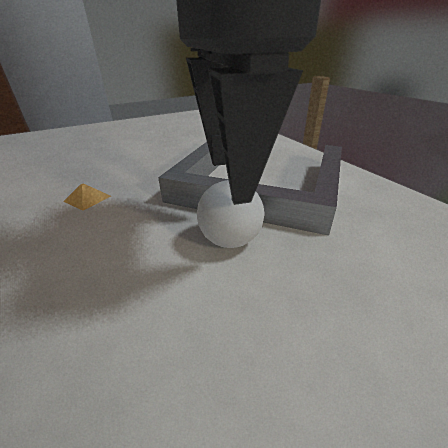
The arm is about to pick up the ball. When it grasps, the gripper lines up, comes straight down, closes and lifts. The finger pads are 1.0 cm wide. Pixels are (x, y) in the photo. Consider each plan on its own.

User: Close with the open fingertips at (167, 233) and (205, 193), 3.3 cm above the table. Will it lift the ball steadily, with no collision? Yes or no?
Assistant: No

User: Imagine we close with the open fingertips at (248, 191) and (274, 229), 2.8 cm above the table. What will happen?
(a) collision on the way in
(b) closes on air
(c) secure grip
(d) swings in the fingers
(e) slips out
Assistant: e
